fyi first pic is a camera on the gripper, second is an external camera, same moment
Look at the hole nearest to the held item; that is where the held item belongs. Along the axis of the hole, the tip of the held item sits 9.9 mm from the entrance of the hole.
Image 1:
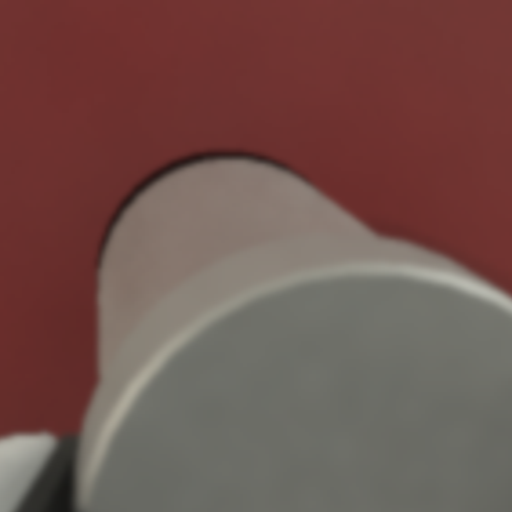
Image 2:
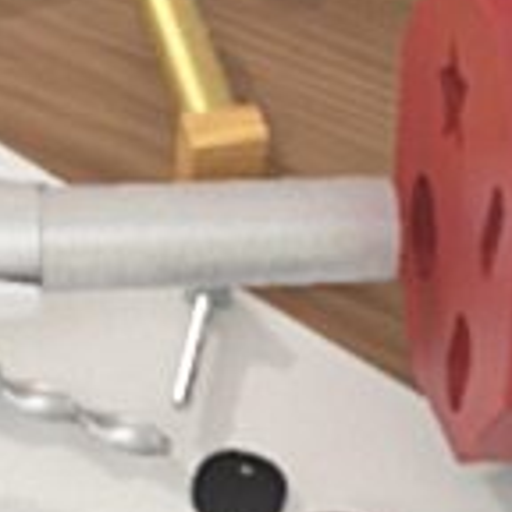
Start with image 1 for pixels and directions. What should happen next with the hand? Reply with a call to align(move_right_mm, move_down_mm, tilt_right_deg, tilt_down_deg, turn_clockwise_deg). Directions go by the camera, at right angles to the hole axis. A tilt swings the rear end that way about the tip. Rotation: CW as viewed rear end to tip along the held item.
align(0.0, -0.1, 0, 0, 0)
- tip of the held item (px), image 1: (230, 290)
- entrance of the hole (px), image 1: (225, 278)
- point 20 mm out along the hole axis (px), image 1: (237, 302)
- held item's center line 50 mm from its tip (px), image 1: (270, 366)
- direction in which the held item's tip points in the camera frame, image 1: [-0.12, -0.10, 0.99]
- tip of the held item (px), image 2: (387, 228)
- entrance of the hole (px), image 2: (423, 226)
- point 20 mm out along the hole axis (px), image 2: (350, 229)
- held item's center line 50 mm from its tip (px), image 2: (204, 234)
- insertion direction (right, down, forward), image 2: [1.00, -0.03, 0.08]
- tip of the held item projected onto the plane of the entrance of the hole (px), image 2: (423, 226)
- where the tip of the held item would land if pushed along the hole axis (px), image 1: (225, 279)
